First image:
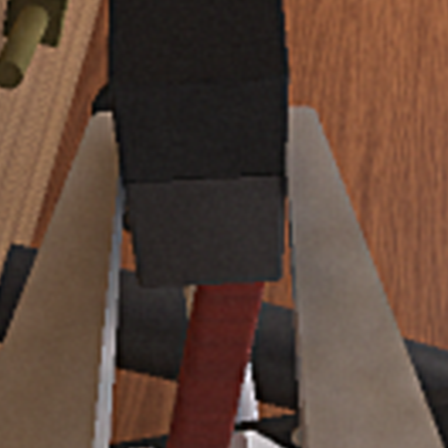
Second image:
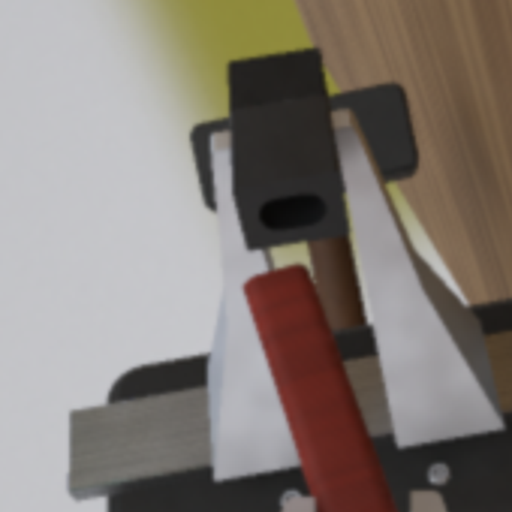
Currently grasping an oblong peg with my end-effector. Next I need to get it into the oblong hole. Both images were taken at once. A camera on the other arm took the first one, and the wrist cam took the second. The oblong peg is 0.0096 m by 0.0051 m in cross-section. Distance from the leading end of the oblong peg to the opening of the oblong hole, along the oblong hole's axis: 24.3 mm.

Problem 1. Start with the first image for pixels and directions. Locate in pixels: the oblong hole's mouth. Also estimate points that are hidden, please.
(209, 236)
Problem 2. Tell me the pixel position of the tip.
(231, 278)
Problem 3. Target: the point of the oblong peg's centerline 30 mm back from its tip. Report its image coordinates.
(201, 427)
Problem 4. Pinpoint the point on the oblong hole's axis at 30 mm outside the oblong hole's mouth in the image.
(215, 344)
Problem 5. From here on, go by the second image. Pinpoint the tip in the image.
(276, 279)
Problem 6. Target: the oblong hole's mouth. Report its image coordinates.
(292, 212)
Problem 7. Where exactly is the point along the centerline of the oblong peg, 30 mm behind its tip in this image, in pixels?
(342, 468)
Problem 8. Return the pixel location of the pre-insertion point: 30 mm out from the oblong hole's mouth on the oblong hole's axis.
(305, 339)
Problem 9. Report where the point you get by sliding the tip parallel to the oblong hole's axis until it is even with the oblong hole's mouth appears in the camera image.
(268, 179)
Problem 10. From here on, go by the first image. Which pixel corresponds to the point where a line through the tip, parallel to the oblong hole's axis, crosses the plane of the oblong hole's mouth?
(228, 185)
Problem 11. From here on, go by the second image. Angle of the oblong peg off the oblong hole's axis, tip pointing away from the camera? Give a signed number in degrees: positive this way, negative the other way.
-18
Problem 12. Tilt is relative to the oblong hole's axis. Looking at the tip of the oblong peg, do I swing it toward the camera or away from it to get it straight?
Away
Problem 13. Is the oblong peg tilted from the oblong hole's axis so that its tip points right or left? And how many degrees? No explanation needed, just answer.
Left, 12°
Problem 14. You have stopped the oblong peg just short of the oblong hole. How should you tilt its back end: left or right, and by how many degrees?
Left, 12°
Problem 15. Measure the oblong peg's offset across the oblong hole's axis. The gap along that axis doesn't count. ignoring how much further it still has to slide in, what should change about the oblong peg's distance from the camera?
make it farther
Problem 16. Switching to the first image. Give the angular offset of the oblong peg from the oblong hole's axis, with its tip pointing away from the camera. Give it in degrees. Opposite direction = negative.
19
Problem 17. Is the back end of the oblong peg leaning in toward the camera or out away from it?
toward
